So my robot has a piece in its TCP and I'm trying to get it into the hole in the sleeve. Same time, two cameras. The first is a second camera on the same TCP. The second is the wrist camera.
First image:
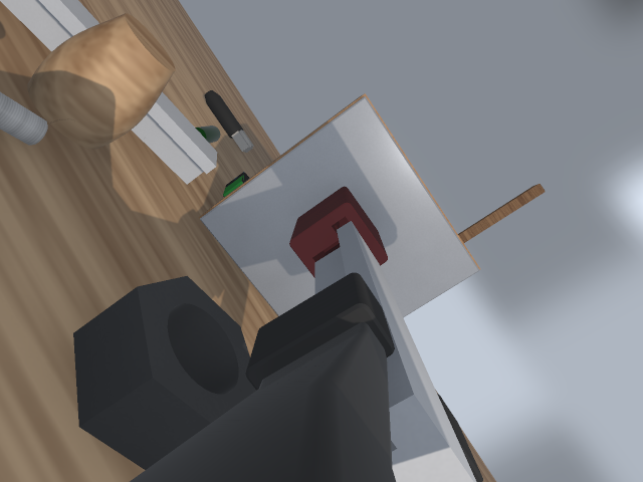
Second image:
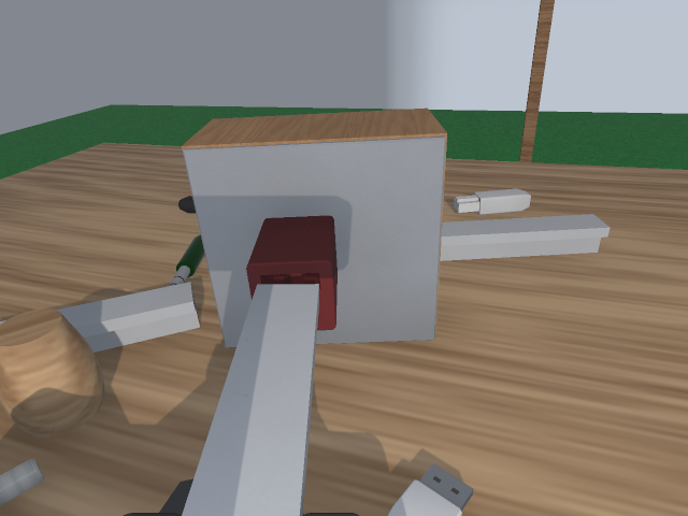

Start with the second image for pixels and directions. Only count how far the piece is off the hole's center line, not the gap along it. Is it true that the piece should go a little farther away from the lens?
Yes

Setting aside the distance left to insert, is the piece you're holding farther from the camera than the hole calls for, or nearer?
Nearer

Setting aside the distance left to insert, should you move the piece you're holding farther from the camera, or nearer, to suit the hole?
Farther

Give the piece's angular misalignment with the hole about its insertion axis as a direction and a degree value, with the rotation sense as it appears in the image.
clockwise 3 deg

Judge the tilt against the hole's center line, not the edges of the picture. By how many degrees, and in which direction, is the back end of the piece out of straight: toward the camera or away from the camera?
3°, toward the camera
